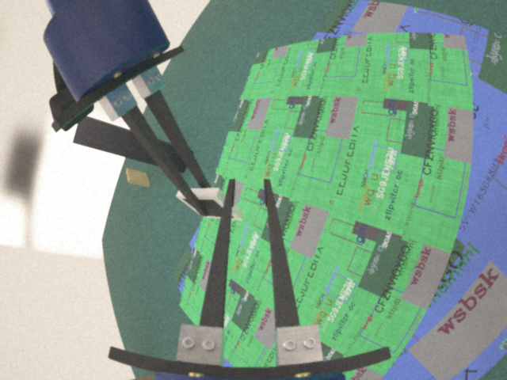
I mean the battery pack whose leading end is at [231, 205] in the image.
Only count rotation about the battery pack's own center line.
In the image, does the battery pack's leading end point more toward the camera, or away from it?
toward

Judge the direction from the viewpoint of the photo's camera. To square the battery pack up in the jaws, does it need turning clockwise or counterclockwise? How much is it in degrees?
clockwise, 13°
